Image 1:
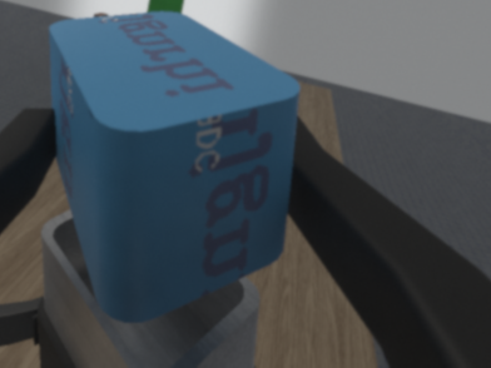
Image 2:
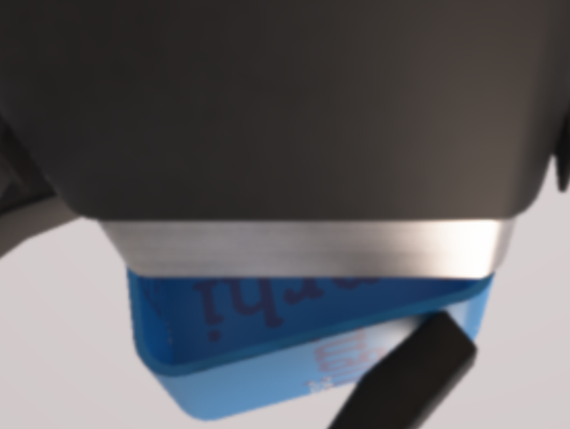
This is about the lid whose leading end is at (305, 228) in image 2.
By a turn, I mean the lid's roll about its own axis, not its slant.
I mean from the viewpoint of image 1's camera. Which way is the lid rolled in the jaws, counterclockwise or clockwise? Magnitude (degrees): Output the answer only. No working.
25° counterclockwise
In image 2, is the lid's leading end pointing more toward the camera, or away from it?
Toward
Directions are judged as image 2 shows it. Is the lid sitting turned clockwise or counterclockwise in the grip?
Clockwise
